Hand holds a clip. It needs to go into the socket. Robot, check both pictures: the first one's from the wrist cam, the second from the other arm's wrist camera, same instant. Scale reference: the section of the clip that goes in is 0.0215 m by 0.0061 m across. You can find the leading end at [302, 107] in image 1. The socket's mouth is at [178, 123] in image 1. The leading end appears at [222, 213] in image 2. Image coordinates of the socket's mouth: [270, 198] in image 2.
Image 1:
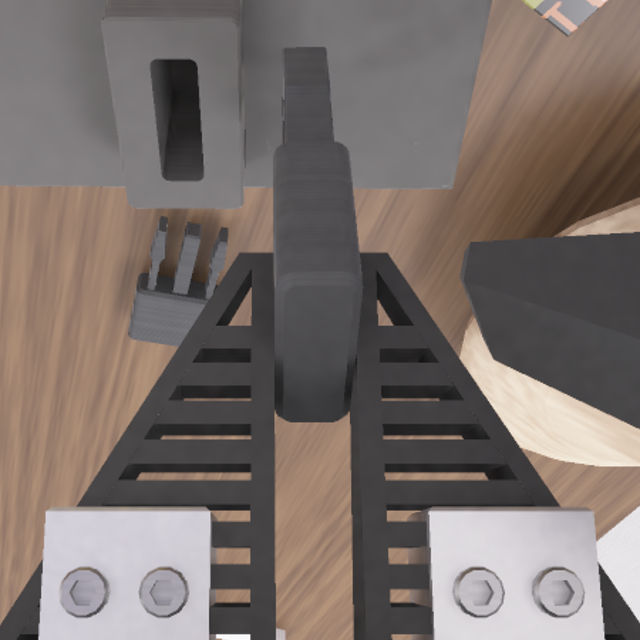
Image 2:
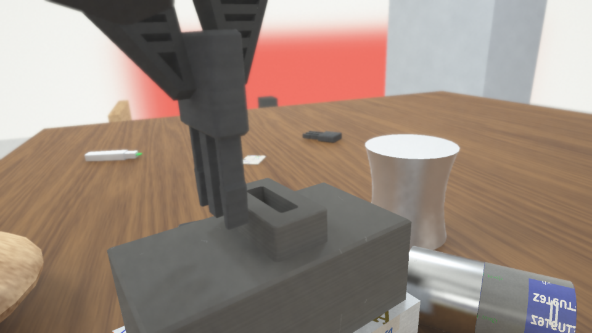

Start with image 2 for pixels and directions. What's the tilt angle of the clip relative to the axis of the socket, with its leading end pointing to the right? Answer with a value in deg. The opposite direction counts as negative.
0
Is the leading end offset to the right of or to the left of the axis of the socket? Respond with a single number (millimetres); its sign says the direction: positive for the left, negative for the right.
14.5
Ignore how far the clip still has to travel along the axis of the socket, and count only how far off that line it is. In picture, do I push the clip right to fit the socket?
Yes
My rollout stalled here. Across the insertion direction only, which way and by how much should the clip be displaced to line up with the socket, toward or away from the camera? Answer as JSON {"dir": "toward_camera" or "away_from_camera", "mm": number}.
{"dir": "away_from_camera", "mm": 12.6}
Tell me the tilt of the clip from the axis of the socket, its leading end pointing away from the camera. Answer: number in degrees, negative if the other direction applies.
1
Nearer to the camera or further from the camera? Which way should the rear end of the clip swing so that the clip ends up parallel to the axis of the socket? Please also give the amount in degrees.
1° further
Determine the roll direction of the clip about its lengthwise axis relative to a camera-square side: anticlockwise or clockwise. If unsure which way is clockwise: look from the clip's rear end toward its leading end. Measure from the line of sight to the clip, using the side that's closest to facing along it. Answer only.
anticlockwise
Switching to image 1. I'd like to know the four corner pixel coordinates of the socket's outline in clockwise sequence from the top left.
[149, 58], [197, 59], [204, 181], [162, 180]
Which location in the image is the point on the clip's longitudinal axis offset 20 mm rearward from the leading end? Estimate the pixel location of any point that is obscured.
[307, 197]
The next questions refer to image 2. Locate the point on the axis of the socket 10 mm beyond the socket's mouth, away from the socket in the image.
[269, 168]
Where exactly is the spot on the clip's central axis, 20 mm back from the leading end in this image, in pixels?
[214, 144]
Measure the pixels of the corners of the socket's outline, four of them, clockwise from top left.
[245, 190], [262, 185], [300, 207], [281, 213]
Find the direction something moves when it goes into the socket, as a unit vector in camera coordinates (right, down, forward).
[0.04, 0.95, 0.32]
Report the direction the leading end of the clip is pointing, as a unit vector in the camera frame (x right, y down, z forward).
[0.04, 0.94, 0.34]
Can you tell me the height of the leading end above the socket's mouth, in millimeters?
2.5
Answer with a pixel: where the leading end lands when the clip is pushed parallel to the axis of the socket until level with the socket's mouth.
[223, 221]
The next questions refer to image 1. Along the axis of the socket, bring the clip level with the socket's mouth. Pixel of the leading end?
[302, 96]
